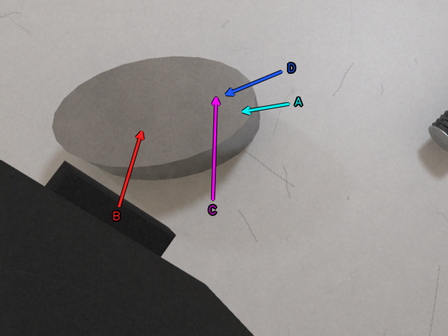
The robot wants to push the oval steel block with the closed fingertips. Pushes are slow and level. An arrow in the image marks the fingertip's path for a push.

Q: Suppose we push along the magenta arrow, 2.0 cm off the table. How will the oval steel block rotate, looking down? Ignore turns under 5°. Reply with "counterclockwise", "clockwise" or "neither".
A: counterclockwise
